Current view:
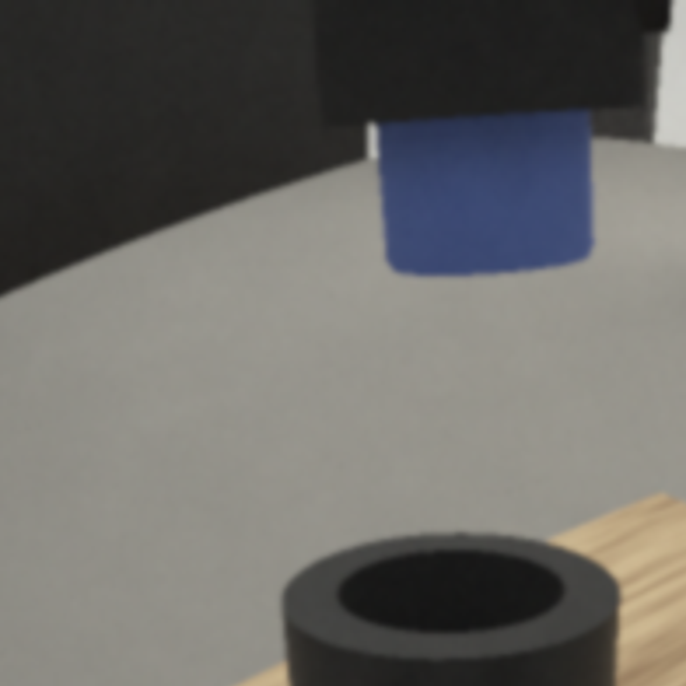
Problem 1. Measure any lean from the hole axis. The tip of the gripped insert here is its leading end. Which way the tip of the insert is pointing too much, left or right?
It points too much to the right.
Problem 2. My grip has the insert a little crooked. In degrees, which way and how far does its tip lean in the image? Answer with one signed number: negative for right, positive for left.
-4°
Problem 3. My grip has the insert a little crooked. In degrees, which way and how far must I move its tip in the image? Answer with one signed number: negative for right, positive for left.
4°
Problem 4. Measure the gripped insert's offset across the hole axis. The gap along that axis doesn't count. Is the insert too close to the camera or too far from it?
Too far
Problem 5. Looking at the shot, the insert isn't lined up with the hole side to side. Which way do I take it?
Left
